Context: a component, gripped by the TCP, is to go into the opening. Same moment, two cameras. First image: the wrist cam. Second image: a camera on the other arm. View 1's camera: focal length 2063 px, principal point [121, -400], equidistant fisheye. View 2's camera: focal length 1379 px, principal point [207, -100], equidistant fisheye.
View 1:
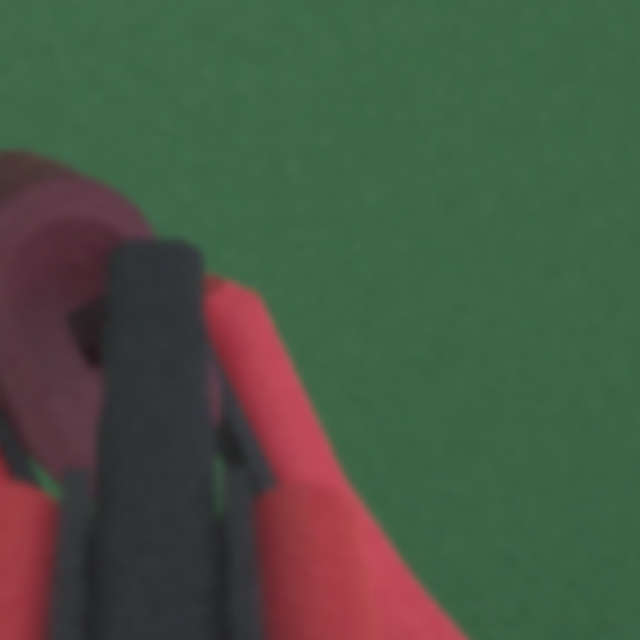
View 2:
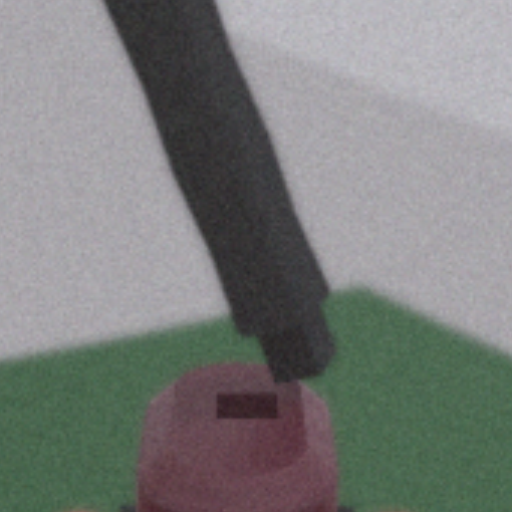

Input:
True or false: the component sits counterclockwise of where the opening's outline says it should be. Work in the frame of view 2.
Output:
False.

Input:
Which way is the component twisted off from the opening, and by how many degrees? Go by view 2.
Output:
Clockwise, 23°

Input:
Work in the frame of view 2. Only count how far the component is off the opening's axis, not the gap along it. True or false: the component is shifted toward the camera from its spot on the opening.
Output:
False

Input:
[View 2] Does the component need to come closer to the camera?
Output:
Yes.

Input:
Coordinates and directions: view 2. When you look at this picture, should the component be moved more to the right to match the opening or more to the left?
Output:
left

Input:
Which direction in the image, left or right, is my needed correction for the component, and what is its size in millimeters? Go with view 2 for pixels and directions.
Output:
Left, 4 mm

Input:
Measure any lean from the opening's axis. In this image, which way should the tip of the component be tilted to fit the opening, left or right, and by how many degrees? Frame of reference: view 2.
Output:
Left, 21 degrees

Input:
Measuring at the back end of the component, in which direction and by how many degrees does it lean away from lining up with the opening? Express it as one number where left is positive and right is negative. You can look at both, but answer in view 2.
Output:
+21°
